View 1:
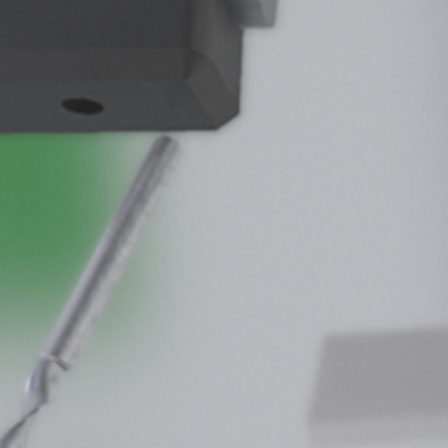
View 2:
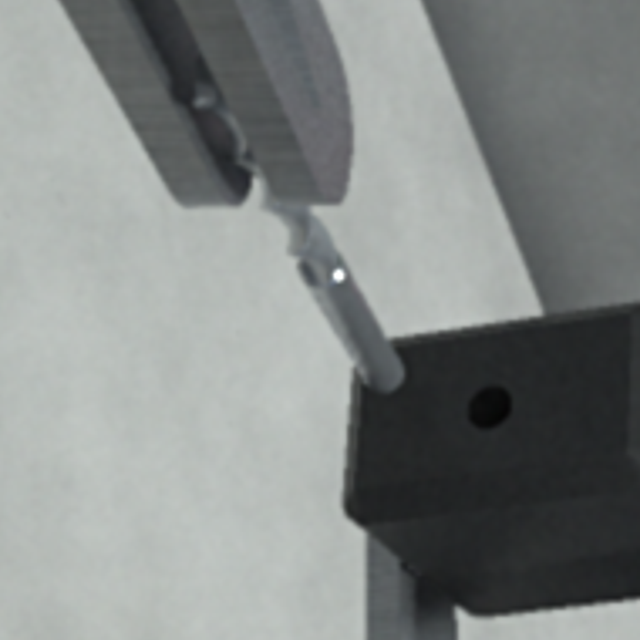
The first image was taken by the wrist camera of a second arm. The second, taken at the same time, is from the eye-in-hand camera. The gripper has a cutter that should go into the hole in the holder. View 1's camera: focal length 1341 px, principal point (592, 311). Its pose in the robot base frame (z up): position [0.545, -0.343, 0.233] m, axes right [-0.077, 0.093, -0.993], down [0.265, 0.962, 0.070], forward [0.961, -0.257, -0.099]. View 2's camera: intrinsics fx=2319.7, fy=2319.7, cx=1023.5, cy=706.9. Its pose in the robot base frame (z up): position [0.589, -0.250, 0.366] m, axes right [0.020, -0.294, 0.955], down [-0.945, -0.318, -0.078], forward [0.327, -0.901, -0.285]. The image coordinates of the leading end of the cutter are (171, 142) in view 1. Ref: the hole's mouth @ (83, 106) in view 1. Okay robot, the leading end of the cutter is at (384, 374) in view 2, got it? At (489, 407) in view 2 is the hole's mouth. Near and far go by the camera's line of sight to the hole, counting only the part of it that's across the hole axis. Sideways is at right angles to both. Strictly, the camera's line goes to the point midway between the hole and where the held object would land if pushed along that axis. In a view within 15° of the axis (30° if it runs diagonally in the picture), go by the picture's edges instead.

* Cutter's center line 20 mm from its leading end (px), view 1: (84, 307)
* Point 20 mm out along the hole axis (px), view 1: (67, 294)
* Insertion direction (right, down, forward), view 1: [-0.02, -0.96, 0.26]
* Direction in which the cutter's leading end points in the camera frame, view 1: [0.28, -0.85, 0.43]
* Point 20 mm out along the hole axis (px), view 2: (373, 290)
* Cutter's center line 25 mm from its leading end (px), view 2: (324, 271)
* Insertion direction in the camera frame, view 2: [0.23, 0.32, 0.92]
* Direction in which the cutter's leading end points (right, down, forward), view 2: [-0.10, 0.16, 0.98]
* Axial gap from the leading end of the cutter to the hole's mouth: 3 mm
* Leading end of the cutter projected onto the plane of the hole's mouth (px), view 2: (400, 389)
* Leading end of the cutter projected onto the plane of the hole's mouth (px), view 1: (172, 116)
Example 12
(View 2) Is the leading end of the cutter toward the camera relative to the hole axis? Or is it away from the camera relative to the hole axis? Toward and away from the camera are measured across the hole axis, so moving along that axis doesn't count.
Away
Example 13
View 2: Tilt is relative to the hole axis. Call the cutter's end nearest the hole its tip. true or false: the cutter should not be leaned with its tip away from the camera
true
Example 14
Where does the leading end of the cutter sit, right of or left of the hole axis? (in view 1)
Right
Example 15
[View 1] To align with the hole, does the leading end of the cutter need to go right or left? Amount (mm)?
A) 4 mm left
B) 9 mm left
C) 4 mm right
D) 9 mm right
B
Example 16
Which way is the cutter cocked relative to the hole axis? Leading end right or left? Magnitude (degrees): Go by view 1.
21 degrees right
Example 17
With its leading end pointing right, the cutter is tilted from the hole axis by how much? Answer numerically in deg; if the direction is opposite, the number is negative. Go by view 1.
+21
